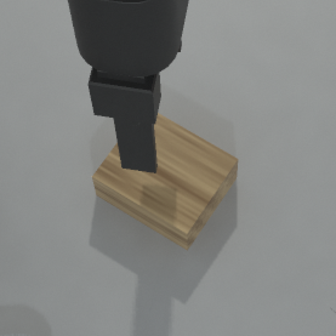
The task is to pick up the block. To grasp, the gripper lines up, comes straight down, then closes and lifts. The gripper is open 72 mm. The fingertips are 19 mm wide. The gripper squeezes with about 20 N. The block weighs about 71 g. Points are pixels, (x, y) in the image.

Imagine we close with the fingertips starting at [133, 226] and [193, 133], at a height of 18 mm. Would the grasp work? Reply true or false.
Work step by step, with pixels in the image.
Way in: clear.
The fingers overlap it by 12 mm from their tips.
Width at the pads: 57 mm
Once gripped, the pads press on it head-on.
Weight: about 71 g
Center of mass: [166, 177], 0 mm horizontally from the middle of where it's gripped
The pads can hold that.
Answer: true
